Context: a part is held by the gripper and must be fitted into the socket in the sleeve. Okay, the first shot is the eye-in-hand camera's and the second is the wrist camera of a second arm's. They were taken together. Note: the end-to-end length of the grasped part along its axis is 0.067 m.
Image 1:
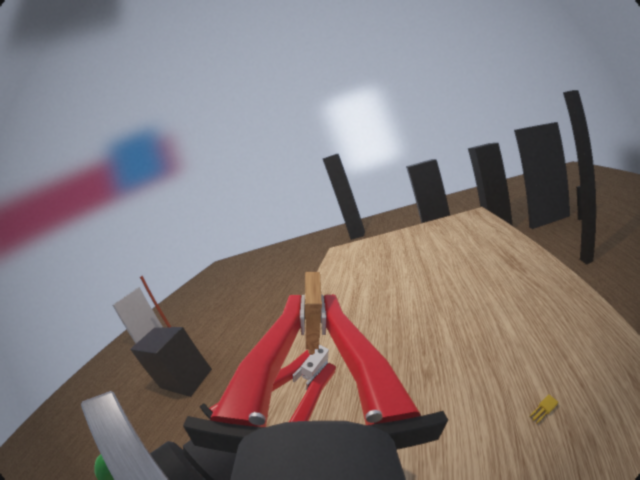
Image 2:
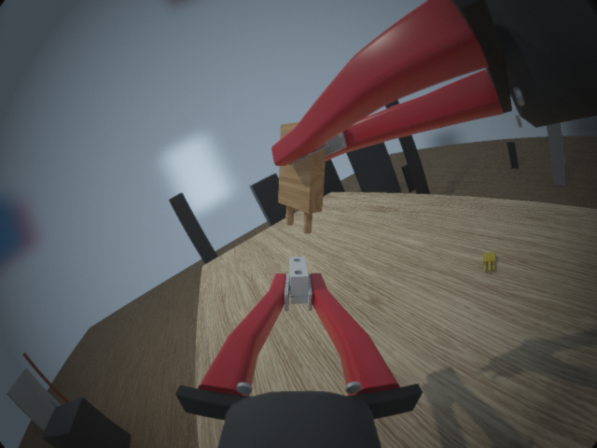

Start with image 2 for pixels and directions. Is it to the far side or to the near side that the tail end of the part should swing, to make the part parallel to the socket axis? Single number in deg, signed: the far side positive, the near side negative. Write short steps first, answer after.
If it were straight, the part would be seen about 72° from end-on
It's seen about 71° from end-on
Its tail end leans 72 - 71 = 1° to the near side, so its tip points to the far side
Answer: 1

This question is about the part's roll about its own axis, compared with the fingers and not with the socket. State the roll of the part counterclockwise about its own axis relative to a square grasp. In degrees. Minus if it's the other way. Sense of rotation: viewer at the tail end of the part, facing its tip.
0

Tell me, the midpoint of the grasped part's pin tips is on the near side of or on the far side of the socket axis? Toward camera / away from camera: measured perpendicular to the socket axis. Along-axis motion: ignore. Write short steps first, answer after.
Image 2: tip at [298, 228], socket at [297, 265]
Image 1: tip at [311, 343], socket at [315, 357]
Let g be the gap along the axis, d the offset away from image 2's camera, and s the offset to the right in image 2
s ≈ 0.1 mm
In image 2 it looks 24.3 mm out along the axis: 0.89 g + 0.46 d = 24.3
In image 1 it looks -3.3 mm across the axis (right is positive): 0.58 d + 0.82 s = -3.3
Solving: g = 30.3 mm, d = -5.8 mm
Answer: near side

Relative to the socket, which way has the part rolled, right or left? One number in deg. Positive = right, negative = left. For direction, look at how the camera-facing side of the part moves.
33
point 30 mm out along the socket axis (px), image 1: [315, 339]
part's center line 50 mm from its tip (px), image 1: [312, 304]
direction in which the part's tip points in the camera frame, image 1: [-0.04, 0.85, 0.52]
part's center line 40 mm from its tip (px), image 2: [300, 166]
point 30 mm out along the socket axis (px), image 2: [297, 226]
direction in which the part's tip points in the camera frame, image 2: [-0.04, 0.95, 0.30]
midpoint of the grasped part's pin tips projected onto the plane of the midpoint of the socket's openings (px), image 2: [298, 269]
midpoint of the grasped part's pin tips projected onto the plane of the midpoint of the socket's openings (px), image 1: [311, 361]

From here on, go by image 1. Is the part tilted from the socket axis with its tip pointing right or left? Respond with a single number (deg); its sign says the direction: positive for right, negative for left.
-1

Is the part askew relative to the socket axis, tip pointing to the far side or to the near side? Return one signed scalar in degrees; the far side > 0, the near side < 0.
2

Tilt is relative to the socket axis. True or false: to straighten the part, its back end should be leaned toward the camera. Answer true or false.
false
